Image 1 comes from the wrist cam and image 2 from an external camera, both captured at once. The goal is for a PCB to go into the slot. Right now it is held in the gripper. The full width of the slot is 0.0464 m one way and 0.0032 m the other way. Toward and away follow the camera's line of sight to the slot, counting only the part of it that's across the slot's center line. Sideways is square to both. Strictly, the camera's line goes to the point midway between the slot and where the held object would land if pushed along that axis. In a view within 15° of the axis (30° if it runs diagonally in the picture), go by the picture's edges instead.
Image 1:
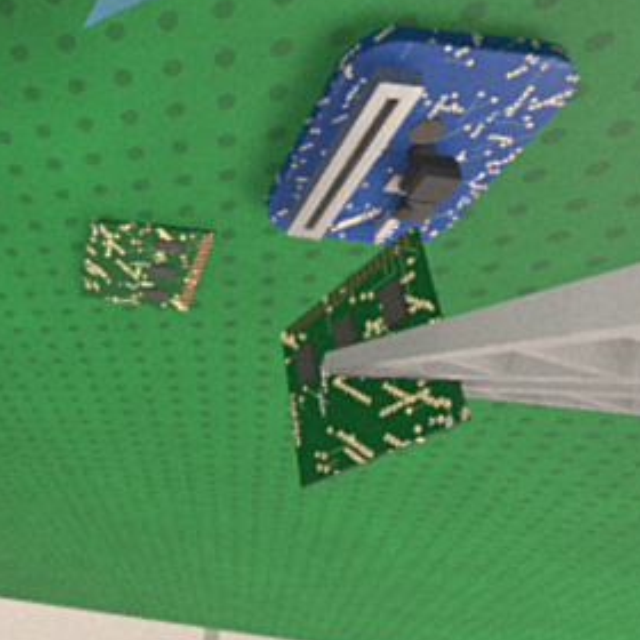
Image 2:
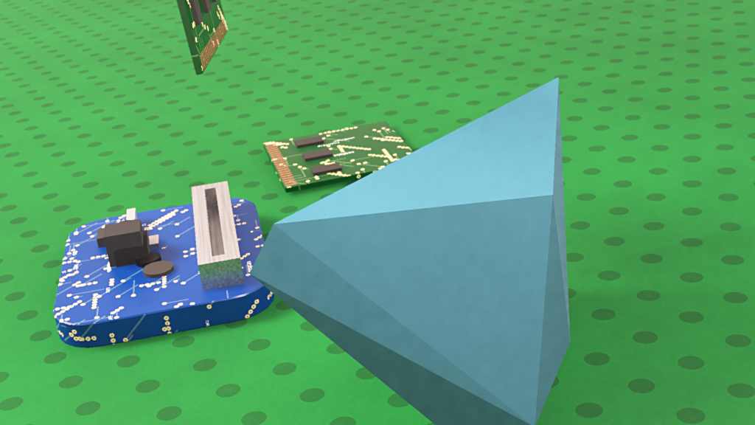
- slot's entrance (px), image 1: [346, 171]
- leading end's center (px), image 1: [340, 286]
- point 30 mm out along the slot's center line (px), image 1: [357, 252]
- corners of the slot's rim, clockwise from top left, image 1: [387, 97], [401, 99], [313, 230], [302, 228]
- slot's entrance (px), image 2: [213, 219]
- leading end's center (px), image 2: [213, 51]
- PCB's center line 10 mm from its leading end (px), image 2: [203, 11]
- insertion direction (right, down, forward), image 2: [0.11, 0.91, 0.39]
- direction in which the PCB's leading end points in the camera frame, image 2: [0.20, 0.91, 0.36]
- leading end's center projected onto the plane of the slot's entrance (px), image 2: [242, 219]
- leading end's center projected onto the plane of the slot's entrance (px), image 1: [325, 157]

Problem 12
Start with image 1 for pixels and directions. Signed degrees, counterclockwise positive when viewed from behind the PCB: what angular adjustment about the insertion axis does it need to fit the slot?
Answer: +10

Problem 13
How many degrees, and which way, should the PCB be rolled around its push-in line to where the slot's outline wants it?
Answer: 10° counterclockwise.

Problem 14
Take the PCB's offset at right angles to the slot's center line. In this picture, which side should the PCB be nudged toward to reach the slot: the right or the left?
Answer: It should be nudged toward the right.

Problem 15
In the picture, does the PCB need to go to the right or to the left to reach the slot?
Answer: It needs to go to the right.

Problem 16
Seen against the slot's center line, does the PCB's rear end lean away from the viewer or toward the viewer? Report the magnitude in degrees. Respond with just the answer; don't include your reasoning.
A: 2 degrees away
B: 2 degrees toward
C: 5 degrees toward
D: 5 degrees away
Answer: D

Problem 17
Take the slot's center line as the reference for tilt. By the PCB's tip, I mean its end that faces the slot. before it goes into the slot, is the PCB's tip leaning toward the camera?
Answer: yes

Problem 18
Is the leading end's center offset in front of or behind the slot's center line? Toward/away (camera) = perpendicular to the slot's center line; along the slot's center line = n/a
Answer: in front

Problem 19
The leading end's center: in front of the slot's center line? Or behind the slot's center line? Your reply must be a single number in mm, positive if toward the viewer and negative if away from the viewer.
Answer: 6.8

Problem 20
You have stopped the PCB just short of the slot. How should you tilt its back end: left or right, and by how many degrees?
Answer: Left, 3°

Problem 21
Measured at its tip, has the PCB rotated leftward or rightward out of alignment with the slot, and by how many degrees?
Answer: Leftward, 3°
